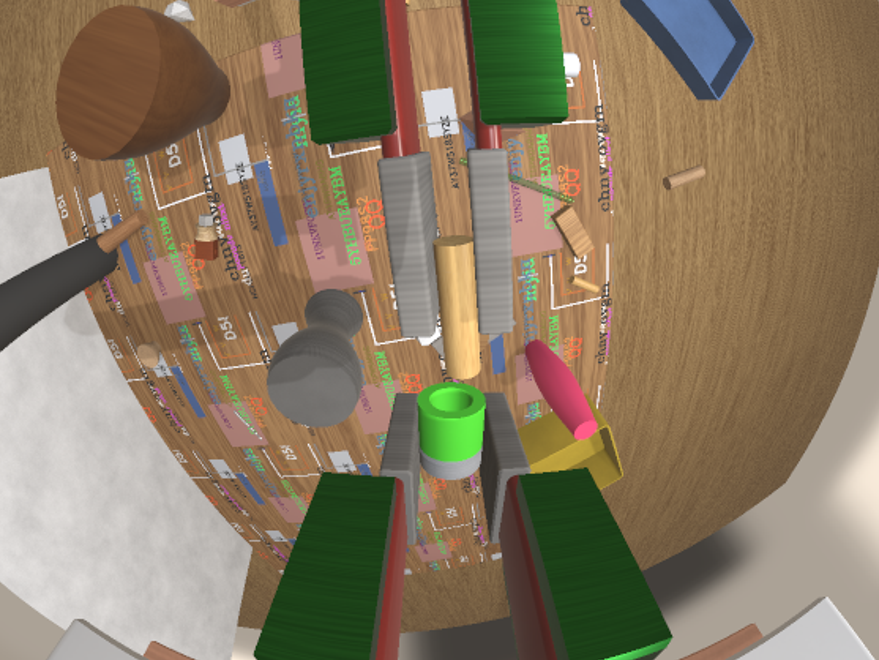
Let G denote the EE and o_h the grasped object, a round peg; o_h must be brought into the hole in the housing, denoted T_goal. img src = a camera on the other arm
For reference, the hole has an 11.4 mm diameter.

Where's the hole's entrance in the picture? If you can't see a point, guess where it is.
(451,399)

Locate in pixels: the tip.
(463,369)

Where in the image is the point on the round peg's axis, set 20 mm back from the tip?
(457,298)

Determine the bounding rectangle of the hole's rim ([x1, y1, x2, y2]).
[430, 388, 472, 410]

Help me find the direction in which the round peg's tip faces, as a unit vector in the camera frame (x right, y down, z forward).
[0.09, 0.93, 0.37]

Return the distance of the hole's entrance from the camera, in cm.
10.3 cm

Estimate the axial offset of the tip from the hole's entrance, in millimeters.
10

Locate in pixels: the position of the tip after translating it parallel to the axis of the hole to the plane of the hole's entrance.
(462,402)

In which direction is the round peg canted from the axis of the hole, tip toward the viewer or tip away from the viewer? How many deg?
7° away

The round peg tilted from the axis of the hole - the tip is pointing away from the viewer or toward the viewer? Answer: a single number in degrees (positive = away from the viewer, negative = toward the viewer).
7

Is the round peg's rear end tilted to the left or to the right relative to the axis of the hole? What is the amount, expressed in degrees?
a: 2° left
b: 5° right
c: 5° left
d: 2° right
c

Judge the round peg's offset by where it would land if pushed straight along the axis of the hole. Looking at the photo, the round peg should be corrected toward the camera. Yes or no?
No

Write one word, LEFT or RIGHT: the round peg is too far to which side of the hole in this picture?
RIGHT

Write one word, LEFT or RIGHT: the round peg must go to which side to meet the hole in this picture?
LEFT
